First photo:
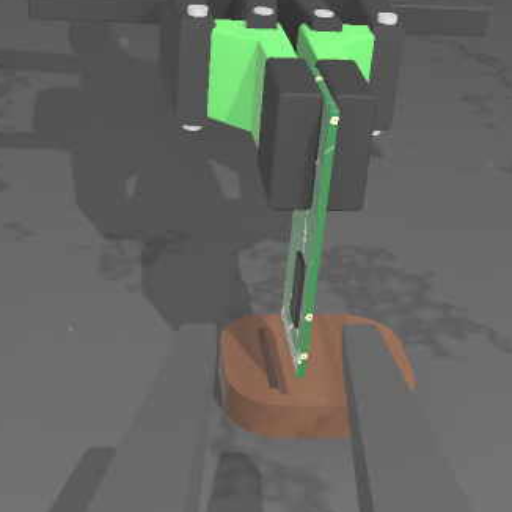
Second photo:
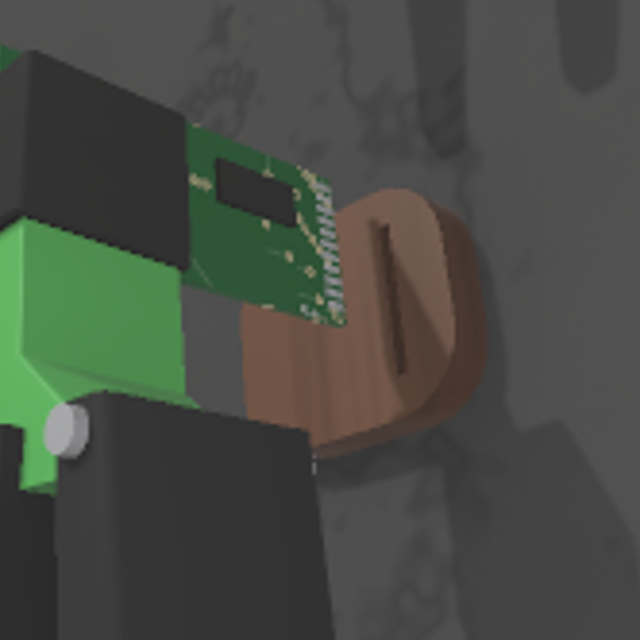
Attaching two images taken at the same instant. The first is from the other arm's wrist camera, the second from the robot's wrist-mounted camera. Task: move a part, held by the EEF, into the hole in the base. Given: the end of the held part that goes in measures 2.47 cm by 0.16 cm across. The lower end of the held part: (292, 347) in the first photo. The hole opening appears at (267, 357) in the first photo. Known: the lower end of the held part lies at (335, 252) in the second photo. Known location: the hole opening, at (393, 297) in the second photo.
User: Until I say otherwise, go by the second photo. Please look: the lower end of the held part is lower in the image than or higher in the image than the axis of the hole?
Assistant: higher

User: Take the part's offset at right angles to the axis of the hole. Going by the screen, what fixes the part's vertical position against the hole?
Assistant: Bring it lower

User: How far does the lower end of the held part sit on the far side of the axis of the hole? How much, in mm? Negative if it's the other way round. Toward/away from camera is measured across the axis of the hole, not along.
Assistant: 8

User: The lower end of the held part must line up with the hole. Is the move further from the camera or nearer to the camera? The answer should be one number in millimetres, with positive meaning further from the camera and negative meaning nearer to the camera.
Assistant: -8

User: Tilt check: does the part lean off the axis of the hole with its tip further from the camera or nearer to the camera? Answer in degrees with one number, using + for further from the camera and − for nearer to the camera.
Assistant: 0

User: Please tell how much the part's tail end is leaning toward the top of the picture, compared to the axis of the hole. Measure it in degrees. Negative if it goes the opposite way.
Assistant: -1
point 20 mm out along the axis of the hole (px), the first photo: (274, 283)
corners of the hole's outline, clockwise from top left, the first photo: (257, 328), (265, 328), (278, 388), (269, 388)
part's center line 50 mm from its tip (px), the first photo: (317, 139)
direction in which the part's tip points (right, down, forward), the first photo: [-0.08, 0.86, 0.51]
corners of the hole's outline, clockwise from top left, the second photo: (378, 227), (388, 223), (407, 372), (397, 376)
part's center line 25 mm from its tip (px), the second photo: (212, 209)
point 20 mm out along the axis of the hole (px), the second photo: (303, 268)
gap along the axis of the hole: 8 mm
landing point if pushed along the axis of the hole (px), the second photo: (367, 263)
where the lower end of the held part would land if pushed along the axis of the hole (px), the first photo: (288, 375)
